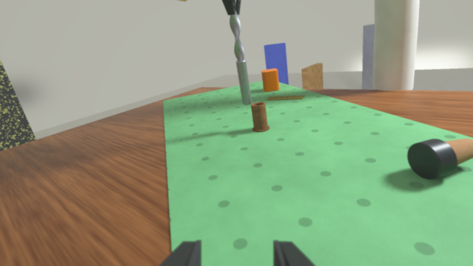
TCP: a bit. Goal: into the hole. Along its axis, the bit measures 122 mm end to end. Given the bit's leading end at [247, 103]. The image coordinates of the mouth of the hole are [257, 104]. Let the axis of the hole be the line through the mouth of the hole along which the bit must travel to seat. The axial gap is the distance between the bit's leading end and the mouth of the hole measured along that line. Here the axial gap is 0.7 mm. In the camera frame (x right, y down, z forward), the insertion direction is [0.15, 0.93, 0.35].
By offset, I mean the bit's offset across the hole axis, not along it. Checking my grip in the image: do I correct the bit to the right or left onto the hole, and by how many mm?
Right, 13.1 mm

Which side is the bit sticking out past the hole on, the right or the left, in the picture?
left

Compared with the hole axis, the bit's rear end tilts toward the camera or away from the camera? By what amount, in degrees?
Toward, 6°

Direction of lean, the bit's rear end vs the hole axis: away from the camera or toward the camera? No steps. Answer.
Toward

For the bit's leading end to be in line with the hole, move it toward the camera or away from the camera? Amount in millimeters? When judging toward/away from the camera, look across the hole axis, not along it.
Hard to tell from this view: somewhere between 11.0 mm toward and 9.0 mm away. I'd look again from closer, or from another side.
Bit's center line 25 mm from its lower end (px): [244, 84]
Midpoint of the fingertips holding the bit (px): [233, 14]
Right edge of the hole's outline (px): [263, 103]
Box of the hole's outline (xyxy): [252, 102, 263, 105]
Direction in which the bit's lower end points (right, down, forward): [0.16, 0.88, 0.45]
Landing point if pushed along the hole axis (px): [247, 104]
